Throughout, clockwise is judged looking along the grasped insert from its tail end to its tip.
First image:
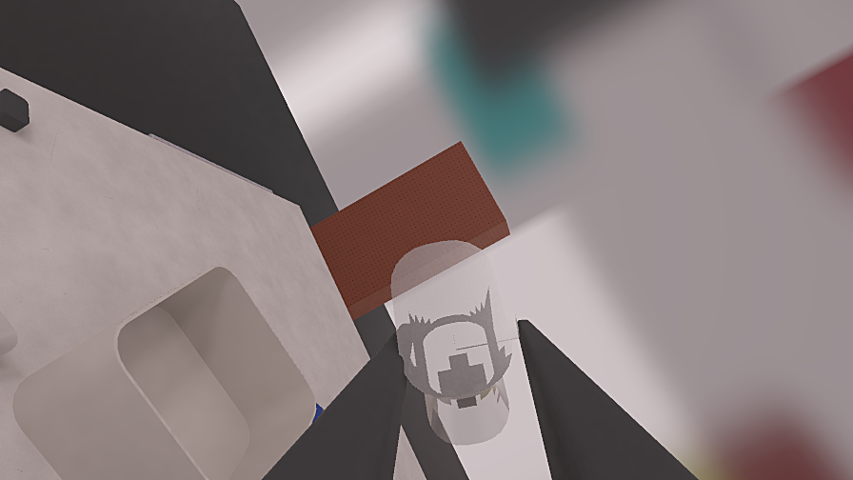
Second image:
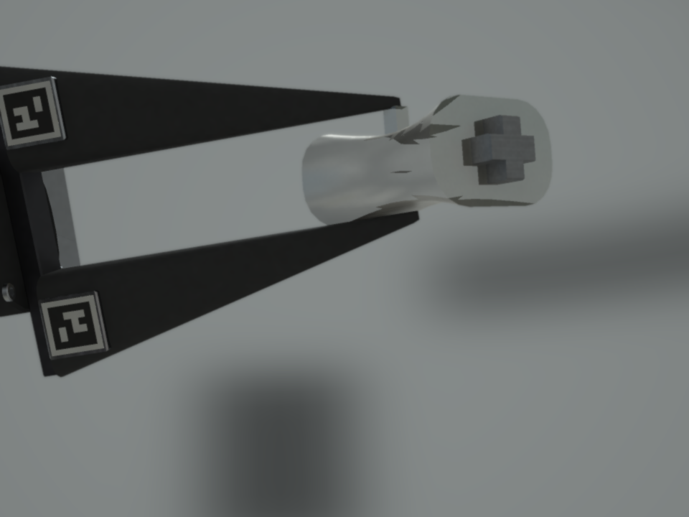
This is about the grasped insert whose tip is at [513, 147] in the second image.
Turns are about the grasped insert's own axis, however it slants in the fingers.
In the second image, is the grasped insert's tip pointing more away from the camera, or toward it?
toward
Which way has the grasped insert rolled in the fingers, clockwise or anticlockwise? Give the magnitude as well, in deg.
9° anticlockwise
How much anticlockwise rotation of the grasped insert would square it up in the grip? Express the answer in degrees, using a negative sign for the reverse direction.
-9
